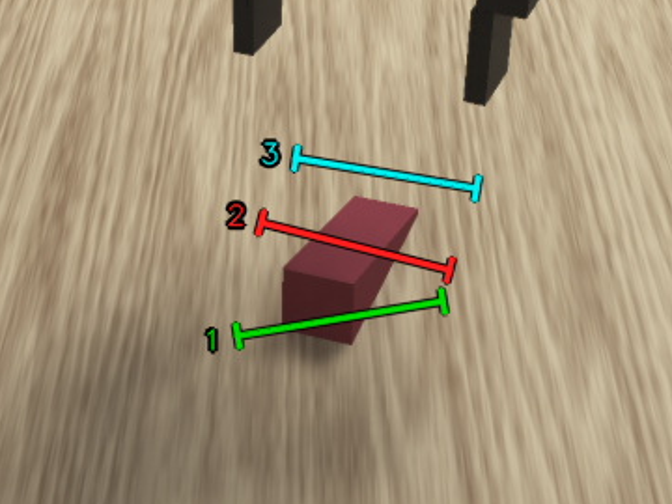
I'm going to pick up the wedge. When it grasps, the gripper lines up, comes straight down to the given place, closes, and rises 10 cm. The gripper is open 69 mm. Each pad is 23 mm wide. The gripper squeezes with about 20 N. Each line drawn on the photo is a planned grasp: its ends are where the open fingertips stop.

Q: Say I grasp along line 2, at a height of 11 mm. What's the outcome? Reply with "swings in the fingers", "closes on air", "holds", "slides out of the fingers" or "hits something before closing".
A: holds
